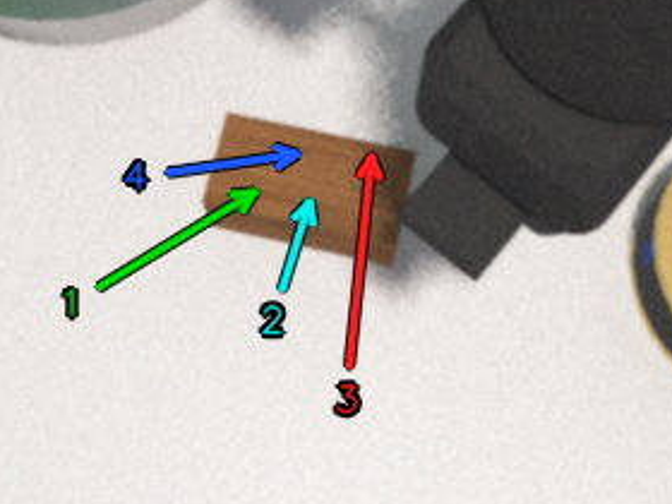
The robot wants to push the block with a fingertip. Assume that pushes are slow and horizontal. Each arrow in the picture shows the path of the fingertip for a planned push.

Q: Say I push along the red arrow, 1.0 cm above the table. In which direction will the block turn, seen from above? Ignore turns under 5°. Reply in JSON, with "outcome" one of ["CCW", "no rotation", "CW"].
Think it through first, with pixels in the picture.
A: The push goes from [349, 366] to [371, 157].
In the picture, it goes mostly up.
The center of mass is at [310, 190].
The push's line passes right of the center of mass.
Pushing up, right of the center of mass, turns it counterclockwise.
Answer: {"outcome": "CCW"}
